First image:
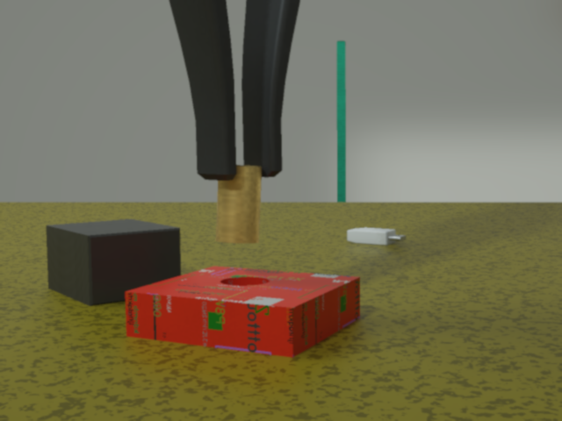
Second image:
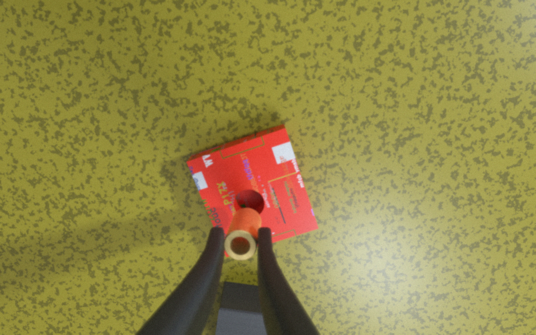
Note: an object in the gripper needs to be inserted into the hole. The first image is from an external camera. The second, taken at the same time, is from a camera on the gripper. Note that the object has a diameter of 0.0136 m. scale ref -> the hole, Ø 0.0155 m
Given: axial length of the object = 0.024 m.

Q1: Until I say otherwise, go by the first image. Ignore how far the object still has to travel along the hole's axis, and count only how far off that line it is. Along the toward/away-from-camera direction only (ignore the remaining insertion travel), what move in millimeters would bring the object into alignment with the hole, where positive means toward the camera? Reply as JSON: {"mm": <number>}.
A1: {"mm": 3.2}

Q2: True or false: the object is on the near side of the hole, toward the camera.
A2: False

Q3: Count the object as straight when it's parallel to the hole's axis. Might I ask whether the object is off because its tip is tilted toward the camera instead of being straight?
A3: Yes

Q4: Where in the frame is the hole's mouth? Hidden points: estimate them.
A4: (245, 281)

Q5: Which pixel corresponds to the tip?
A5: (237, 241)

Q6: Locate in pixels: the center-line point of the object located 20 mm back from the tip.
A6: (239, 177)

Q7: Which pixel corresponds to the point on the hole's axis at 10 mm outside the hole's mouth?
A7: (244, 249)

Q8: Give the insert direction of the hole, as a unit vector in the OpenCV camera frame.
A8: [0.01, 1.00, 0.09]

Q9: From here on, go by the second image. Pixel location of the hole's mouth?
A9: (249, 204)

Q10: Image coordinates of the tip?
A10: (247, 221)

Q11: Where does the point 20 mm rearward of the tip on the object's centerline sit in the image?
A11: (241, 241)

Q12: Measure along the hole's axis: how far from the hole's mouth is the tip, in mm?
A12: 12.1 mm

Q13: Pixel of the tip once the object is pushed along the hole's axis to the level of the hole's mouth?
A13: (248, 211)

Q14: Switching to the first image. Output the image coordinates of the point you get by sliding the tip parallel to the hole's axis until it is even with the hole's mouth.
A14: (237, 279)
